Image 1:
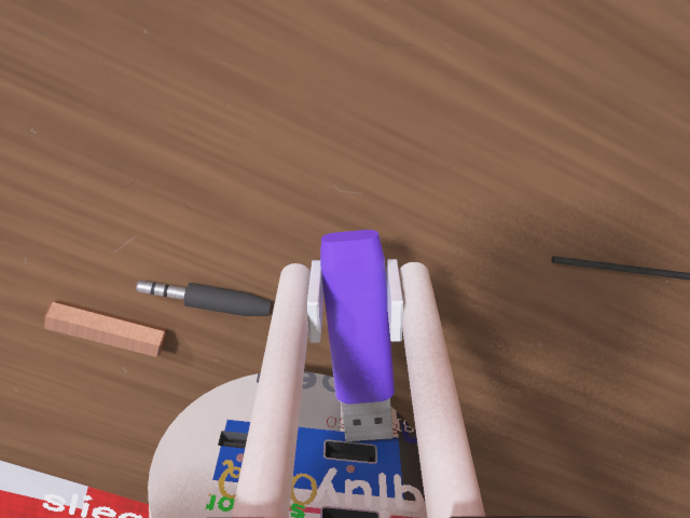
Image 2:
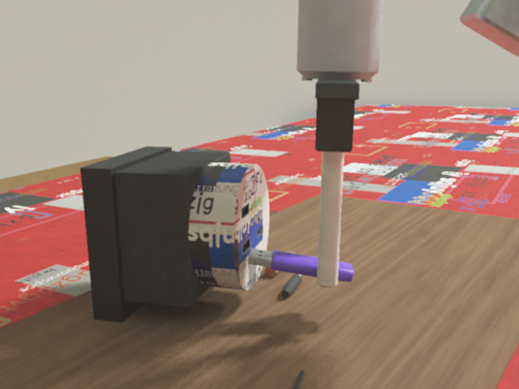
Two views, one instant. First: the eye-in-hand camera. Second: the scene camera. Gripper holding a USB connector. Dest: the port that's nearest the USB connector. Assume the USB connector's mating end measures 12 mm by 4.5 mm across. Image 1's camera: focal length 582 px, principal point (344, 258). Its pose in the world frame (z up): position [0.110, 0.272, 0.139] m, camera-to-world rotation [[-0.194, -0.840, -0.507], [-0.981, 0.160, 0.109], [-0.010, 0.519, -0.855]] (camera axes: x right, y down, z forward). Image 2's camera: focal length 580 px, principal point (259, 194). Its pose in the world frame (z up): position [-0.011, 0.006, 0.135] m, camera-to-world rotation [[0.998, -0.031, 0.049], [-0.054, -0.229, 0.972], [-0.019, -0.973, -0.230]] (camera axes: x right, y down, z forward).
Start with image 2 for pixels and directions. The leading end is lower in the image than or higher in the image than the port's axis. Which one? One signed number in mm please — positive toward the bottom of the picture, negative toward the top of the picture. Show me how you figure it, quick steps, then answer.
Leading end at (248, 255), port at (246, 246)
Gap along the axis ≈ 2.8 mm
Pushed straight in, it lands at (243, 255)
Its miss has a component of 9.2 px toward the bottom of the picture
Scale that way ≈ 1.94 px/mm
Offset = 9.2 / 1.94 = 4.7 mm
Final answer: 4.7
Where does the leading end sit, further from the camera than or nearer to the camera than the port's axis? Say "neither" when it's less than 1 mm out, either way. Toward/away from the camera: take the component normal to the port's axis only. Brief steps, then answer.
Image 2: leading end at (248, 255), port at (246, 246)
Image 1: leading end at (369, 434), port at (350, 451)
Let g be the gap along the axis, d the offset away from image 2's camera, and s the offset downward in image 2
s ≈ 4.7 mm
In image 2 it looks 1.8 mm out along the axis: 0.96 g + 0.29 d = 1.8
In image 1 it looks 3.7 mm across the axis (right is positive): -0.98 d + 0.18 s = 3.7
Solving: g = 2.8 mm, d = -2.9 mm
Final answer: nearer
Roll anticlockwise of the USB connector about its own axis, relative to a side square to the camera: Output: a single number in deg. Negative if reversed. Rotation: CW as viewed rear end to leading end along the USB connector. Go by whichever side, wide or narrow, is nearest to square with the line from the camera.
21
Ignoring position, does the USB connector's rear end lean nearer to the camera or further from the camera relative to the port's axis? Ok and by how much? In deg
further, 16°
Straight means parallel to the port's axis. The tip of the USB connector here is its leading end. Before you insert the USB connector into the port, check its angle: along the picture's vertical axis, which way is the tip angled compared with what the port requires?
Up
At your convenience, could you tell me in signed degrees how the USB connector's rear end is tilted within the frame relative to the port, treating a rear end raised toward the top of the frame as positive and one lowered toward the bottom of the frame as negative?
-5°
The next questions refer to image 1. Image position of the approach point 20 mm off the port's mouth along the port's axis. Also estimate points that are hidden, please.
(362, 393)
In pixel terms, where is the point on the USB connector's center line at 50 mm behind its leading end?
(351, 249)
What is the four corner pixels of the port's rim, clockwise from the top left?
(325, 440), (375, 446), (375, 462), (325, 457)
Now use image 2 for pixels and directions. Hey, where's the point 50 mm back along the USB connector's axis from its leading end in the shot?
(344, 272)
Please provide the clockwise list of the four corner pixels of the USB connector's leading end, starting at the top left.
(250, 247), (249, 255), (247, 264), (248, 255)
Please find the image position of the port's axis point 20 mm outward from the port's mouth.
(283, 248)
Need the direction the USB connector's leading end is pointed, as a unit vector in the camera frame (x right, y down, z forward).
[-0.99, -0.17, 0.00]
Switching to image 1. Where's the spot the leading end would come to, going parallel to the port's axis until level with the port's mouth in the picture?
(367, 442)
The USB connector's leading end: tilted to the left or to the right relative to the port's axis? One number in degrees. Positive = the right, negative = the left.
15
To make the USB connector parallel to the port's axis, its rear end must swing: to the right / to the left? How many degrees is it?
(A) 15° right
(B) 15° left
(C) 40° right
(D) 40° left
A
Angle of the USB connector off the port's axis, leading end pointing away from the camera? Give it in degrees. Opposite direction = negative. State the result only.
-8
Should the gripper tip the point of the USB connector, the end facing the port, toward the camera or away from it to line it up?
Away from it
